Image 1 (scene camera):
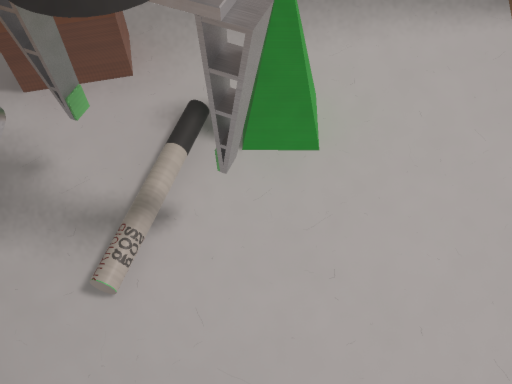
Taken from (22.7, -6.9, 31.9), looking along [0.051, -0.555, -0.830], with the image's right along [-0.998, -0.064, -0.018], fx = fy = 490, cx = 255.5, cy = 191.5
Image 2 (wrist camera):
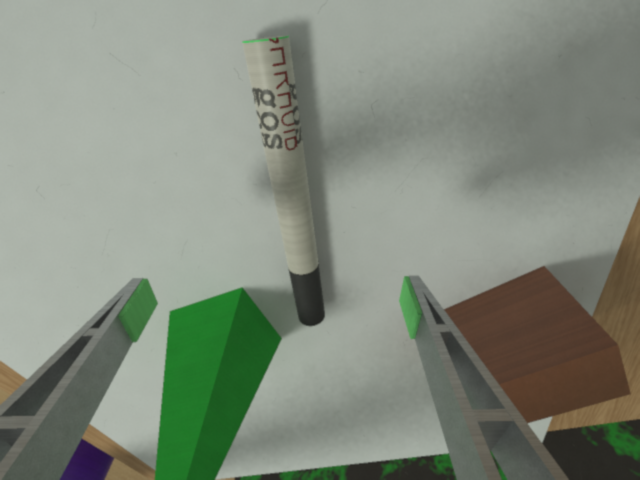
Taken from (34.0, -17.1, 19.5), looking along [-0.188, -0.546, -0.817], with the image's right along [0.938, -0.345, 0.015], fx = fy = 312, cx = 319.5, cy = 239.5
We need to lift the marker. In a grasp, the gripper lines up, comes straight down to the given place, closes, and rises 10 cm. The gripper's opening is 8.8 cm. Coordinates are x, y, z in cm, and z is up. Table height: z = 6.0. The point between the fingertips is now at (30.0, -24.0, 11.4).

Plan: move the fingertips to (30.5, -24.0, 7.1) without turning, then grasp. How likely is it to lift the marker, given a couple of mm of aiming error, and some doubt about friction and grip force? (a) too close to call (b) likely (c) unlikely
a

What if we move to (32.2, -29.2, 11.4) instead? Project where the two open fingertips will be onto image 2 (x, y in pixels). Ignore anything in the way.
(274, 359) and (477, 357)

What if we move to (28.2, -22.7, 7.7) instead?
(136, 221) and (336, 220)
